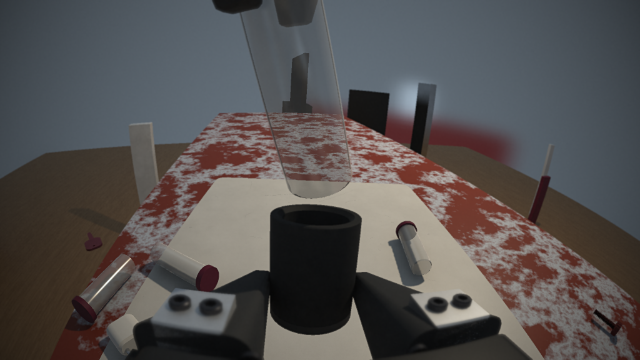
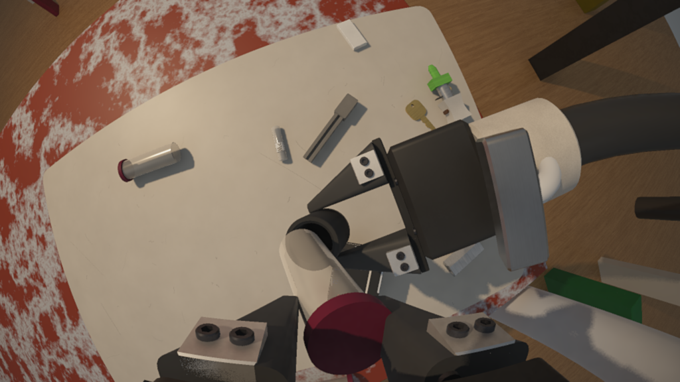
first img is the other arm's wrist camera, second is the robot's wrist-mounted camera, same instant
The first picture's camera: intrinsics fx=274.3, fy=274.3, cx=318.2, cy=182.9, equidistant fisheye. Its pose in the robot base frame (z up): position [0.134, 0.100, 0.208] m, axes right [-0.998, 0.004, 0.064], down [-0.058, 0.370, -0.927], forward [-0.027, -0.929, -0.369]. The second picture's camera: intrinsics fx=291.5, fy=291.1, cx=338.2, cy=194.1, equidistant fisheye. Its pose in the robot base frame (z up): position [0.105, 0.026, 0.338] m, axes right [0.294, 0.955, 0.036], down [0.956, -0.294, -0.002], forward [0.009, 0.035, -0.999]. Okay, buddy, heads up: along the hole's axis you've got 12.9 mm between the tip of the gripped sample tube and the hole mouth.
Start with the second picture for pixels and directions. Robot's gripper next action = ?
Swing the gripped sample tube's rear end 28.8 degrees left and 6.2 degrees toward the top of the picture, pivoting on its leading end. Shift the gripped sample tube 3 mm right. Then slide it straight in.

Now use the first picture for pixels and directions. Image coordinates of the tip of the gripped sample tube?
x=319, y=180

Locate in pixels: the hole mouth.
x=316, y=214

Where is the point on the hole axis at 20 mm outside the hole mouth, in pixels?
x=319, y=162

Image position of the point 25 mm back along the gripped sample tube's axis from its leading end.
x=306, y=120

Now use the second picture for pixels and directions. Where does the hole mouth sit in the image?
x=311, y=244

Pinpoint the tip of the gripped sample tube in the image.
x=300, y=249

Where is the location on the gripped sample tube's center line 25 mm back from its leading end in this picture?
x=310, y=266

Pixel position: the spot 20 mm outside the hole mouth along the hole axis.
x=301, y=252

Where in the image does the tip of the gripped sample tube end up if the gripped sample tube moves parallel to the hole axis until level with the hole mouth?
x=307, y=244

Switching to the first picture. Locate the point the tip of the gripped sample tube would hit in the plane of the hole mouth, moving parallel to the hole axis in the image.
x=317, y=212
